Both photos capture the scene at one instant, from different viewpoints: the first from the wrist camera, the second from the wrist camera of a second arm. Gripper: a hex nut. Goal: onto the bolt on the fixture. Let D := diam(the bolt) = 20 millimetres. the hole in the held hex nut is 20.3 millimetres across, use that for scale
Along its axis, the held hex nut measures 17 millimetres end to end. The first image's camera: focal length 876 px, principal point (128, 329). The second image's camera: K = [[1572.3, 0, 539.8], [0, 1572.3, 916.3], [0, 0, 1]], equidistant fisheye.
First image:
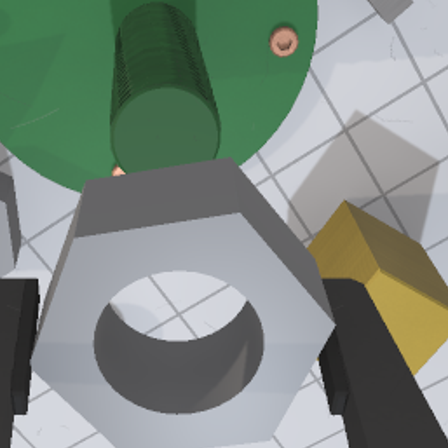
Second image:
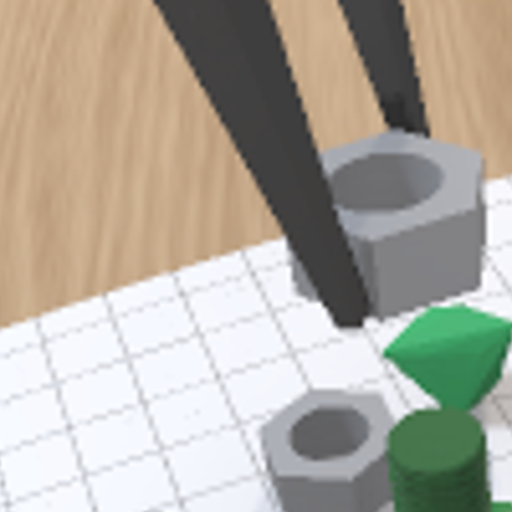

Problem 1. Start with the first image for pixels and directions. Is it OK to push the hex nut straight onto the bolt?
No. Swing the hex nut's back end 2° right, pivoting on its leading end. Move the hex nut 4.3 mm towards the camera. Then push it straight on.
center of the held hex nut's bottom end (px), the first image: (177, 278)
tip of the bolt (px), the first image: (165, 139)
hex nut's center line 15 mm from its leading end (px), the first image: (178, 337)
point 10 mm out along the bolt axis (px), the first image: (167, 160)
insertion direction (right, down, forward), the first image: [0.00, -0.53, 0.85]
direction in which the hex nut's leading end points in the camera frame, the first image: [0.04, -0.53, 0.85]
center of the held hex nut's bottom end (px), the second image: (392, 262)
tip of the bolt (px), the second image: (435, 437)
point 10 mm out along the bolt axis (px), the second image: (431, 398)
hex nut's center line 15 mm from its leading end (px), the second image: (385, 191)
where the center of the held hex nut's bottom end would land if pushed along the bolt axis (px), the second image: (413, 435)
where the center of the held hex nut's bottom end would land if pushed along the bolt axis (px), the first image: (166, 163)
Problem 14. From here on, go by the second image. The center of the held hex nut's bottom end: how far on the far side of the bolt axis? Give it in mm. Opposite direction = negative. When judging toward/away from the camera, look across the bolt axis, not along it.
1.3
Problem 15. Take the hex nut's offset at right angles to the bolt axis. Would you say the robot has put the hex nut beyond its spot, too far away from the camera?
Yes
